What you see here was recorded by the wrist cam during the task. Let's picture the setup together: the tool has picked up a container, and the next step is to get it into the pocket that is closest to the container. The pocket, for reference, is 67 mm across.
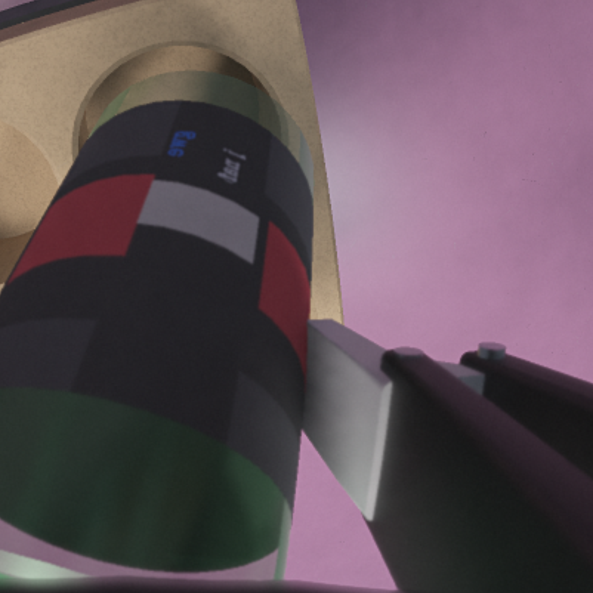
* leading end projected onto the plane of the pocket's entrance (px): (192, 145)
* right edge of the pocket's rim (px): (281, 124)
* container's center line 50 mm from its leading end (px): (165, 291)
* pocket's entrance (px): (181, 149)
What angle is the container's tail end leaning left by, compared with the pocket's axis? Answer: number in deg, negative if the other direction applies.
17
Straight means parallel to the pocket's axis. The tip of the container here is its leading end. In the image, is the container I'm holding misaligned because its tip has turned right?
Yes
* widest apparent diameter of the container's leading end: 211 px
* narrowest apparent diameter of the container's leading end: 174 px
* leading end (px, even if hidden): (200, 171)
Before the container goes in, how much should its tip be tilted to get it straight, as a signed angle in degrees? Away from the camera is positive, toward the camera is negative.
+8°
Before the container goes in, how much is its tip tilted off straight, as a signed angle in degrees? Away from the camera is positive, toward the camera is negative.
-8°
